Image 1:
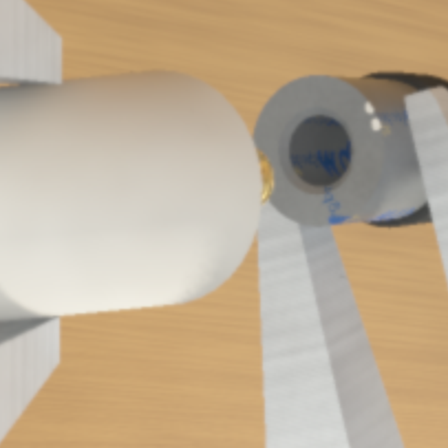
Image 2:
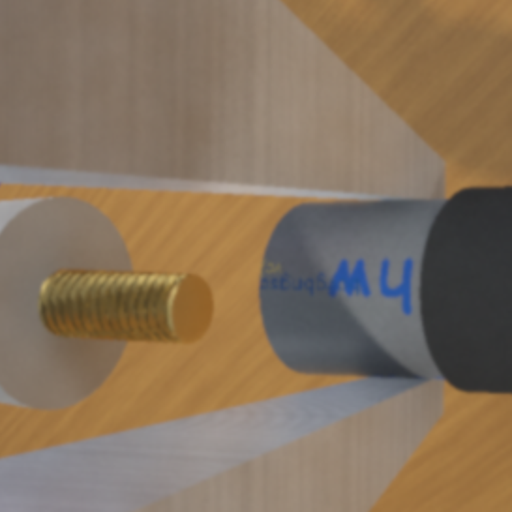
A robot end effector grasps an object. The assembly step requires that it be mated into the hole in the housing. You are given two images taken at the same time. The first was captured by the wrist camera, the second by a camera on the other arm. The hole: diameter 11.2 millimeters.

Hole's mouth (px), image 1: (316, 150)
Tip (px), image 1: (245, 178)
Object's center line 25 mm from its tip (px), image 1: (148, 188)
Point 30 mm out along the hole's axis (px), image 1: (208, 153)
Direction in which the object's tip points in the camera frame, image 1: [0.46, -0.03, 0.89]
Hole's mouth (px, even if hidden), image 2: (312, 287)
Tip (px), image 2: (193, 309)
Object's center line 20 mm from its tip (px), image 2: (75, 303)
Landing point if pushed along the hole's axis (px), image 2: (298, 310)
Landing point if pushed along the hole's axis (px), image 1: (304, 175)
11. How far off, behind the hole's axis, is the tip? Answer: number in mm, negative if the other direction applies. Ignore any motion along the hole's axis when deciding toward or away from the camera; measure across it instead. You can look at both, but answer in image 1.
2.2
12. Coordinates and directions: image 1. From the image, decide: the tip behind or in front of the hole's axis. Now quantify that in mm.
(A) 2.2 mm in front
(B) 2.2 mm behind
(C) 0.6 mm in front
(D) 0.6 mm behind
B
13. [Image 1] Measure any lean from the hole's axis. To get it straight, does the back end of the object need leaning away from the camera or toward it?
Away from the camera
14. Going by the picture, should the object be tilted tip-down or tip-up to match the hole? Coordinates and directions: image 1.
tip-down
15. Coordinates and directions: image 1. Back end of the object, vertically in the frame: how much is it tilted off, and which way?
2°, down
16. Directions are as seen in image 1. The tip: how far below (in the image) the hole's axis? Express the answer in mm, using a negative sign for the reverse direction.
3.7
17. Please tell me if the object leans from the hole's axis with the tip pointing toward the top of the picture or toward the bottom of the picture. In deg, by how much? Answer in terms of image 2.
1 degree down
